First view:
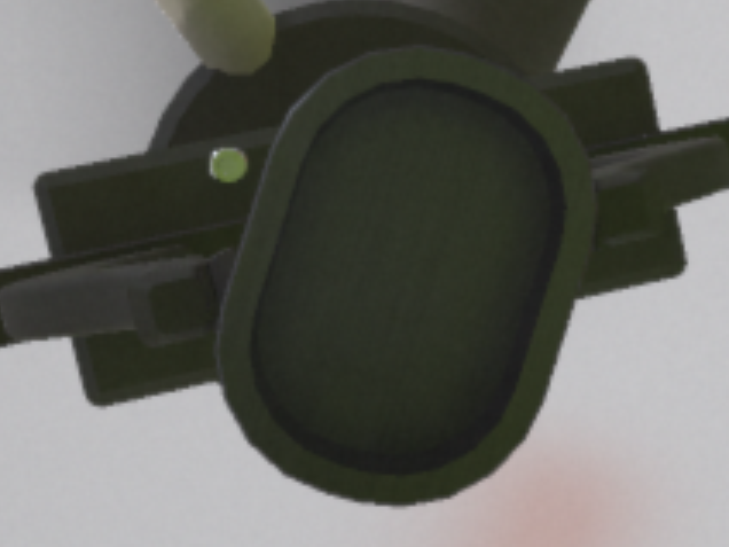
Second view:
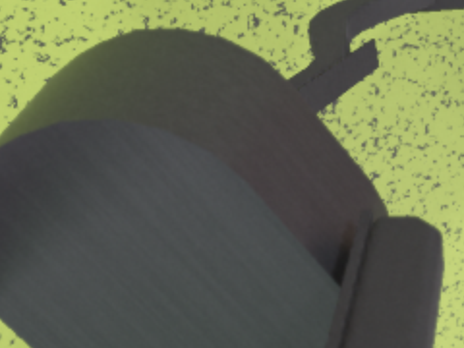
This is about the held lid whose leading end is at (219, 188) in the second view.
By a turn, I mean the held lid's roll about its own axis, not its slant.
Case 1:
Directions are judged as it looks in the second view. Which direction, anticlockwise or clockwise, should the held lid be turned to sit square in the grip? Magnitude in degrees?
clockwise, 29.7 degrees
